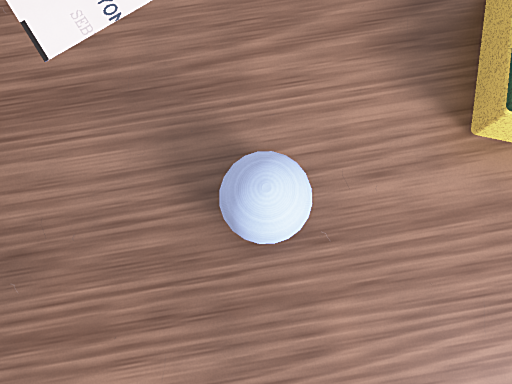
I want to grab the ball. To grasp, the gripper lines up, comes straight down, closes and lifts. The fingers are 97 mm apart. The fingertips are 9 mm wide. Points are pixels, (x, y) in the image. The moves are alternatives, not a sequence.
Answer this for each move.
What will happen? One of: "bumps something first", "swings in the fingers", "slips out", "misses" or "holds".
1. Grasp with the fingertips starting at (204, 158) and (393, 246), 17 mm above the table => holds
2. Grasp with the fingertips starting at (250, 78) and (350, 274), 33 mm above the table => slips out
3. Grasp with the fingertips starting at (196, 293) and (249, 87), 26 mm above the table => slips out
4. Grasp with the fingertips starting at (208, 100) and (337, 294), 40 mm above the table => slips out
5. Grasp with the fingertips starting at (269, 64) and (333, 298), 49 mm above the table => misses
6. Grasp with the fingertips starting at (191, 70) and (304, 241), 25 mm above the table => holds
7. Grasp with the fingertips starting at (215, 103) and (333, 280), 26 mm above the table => holds
